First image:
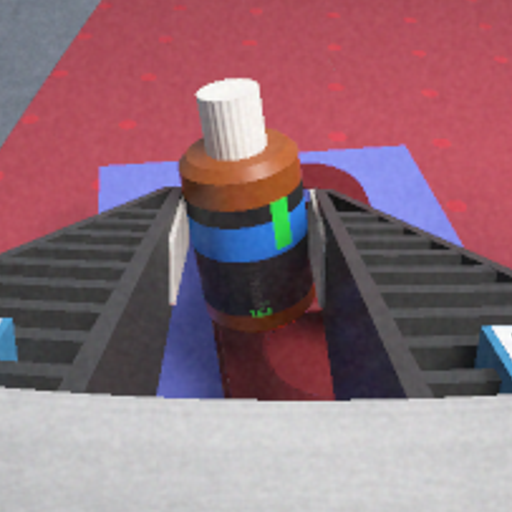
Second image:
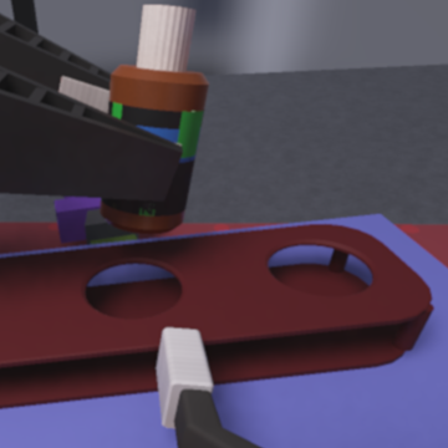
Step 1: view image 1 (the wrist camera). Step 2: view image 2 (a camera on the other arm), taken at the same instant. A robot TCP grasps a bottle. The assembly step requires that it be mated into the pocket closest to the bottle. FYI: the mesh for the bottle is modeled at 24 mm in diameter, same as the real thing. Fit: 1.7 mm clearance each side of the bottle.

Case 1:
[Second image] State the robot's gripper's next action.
Tilt the bottle's rear end 8.5° left and 8.7° toward the camera, pivoting on its lower end. Shift the bottle 3 mm left and 15 mm toward the camera. Then guide it straight in.
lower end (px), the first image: (261, 304)
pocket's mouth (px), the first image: (327, 347)
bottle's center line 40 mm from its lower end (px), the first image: (234, 137)
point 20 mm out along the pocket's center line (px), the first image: (335, 283)
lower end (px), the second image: (140, 221)
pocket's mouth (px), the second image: (133, 285)
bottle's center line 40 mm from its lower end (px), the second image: (162, 59)
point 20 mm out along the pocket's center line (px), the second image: (131, 220)
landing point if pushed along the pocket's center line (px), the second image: (141, 256)
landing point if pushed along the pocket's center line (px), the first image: (260, 340)

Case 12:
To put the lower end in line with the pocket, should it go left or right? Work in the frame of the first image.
right

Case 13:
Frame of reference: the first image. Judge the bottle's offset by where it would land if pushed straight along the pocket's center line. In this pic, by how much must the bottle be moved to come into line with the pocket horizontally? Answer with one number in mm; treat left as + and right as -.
-15 mm
